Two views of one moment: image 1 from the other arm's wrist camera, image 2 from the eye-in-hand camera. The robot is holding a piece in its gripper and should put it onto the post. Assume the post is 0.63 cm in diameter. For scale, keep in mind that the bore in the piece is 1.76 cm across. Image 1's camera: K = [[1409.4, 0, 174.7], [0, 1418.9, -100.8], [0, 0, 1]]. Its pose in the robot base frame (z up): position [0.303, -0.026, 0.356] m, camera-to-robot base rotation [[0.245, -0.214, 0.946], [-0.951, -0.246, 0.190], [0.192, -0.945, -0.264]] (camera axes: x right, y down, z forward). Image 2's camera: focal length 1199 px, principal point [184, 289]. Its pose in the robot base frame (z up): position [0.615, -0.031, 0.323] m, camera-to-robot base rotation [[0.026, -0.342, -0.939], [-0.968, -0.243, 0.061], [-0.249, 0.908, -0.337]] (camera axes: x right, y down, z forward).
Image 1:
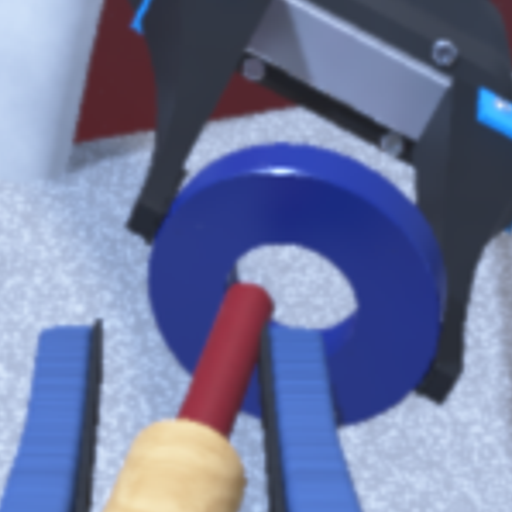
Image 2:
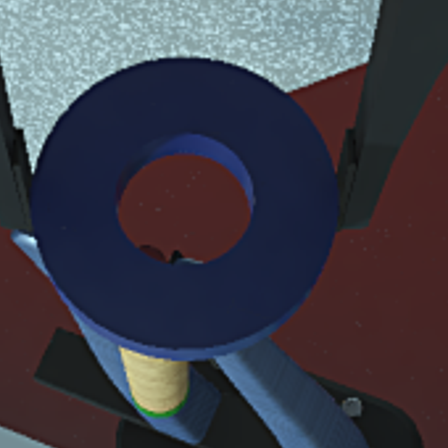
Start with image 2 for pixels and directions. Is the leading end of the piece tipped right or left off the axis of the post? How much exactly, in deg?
0 degrees
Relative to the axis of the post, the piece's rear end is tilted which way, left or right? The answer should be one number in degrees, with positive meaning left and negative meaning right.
0
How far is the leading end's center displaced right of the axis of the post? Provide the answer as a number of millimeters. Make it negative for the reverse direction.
6
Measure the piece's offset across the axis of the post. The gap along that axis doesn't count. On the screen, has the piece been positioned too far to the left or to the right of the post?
It has been positioned too far to the right.
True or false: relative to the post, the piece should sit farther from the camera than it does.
False
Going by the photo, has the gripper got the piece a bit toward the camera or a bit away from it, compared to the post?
A bit away from the camera, 4 mm.
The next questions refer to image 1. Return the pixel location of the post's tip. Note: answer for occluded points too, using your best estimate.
[250, 301]
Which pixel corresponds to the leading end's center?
[289, 304]
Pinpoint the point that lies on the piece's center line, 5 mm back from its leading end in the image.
[296, 282]
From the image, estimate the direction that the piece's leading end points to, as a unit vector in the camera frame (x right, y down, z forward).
[-0.26, 0.31, -0.91]
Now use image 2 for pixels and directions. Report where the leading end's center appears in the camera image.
[184, 216]
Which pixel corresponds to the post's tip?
[144, 265]
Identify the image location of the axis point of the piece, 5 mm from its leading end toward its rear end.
[184, 204]
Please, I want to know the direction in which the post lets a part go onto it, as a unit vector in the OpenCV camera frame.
[0.00, 0.24, 0.97]
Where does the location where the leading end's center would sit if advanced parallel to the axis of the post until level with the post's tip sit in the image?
[184, 236]
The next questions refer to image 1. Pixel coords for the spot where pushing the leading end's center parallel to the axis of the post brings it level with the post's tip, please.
[275, 348]
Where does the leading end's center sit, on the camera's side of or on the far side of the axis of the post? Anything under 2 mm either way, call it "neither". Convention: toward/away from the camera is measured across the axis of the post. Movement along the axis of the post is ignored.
far side
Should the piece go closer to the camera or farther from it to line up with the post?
Closer
